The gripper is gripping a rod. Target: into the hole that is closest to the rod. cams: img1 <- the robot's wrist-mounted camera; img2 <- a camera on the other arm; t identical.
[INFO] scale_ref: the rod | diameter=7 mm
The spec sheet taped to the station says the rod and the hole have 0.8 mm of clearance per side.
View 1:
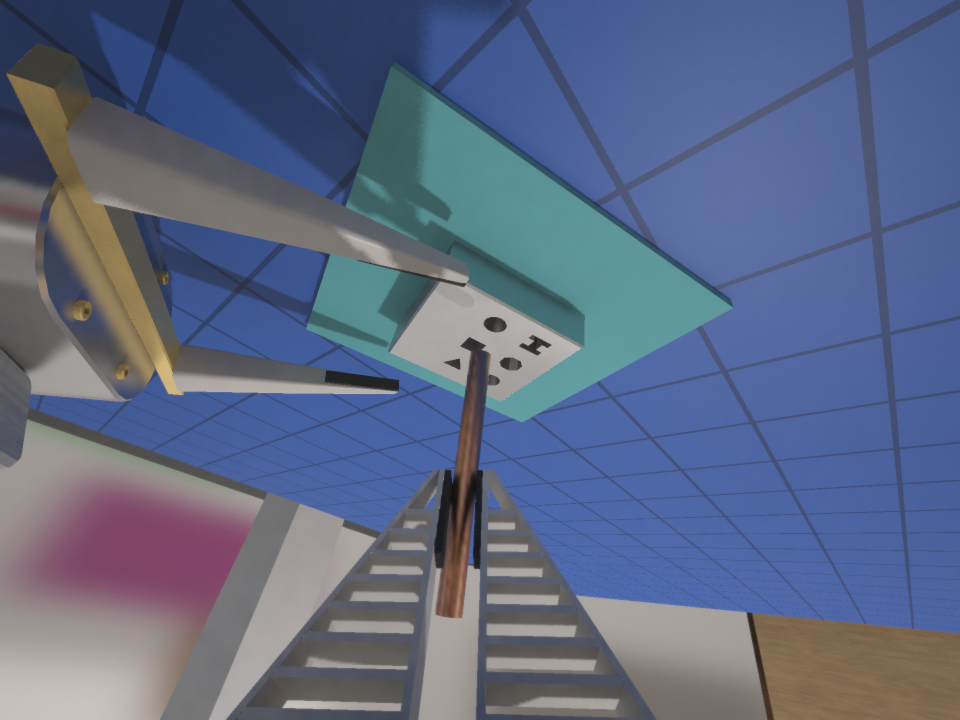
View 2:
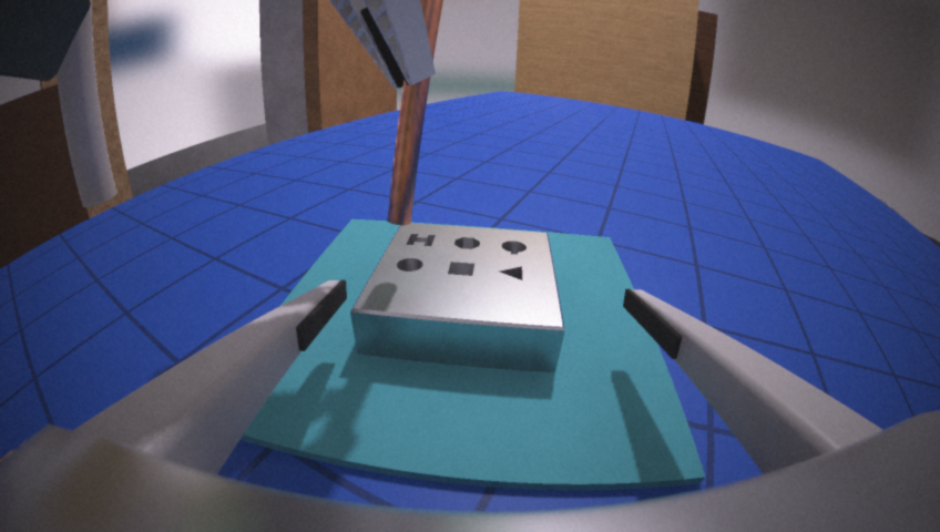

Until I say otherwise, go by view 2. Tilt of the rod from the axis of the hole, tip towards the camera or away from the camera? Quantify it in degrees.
Towards, 5 deg
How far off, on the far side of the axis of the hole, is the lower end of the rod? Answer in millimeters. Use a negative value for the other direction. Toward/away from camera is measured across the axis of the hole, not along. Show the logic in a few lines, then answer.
View 2: tip at x=399, y=221, hole at x=409, y=264
View 1: tip at x=480, y=354, hole at x=495, y=324
Let g be the gap along the axis, d the offset away from view 2's camera, and s the offset to the right in view 2
s ≈ -2.7 mm
In view 2 it looks 12.9 mm out along the axis: 0.87 g + 0.5 d + 0.01 s = 12.9
In view 1 it looks -3.0 mm across the axis (right is positive): 0.98 d - 0.18 s = -3.0
Solving: g = 16.9 mm, d = -3.6 mm
=> -3.6
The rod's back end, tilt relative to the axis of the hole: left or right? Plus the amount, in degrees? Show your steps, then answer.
Tip at x=399, y=221
50 mm back along its center line: x=422, y=48
If it were straight, that would be at x=395, y=46
The difference has a component of 27.0 px right
At about 3.8 px/mm, that's 27.0 / 3.8 = 7.1 mm
Its back end leans asin(7.1 / 50) = 8° that way, so its tip points left
=> Right, 8 deg
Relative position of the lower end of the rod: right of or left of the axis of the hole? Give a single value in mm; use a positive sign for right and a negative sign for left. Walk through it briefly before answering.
Tip at x=399, y=221, hole at x=409, y=264
Gap along the axis ≈ 16.8 mm
Pushed straight in, it lands at x=401, y=270
Its miss has a component of 8.3 px left
Scale that way ≈ 3.14 px/mm
Offset = 8.3 / 3.14 = 2.6 mm
=> -2.6
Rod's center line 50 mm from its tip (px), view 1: x=461, y=513
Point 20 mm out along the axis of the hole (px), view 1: x=486, y=369
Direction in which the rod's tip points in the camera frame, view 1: [0.11, -0.89, 0.44]
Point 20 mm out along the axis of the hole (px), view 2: x=407, y=206
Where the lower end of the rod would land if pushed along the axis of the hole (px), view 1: x=488, y=317
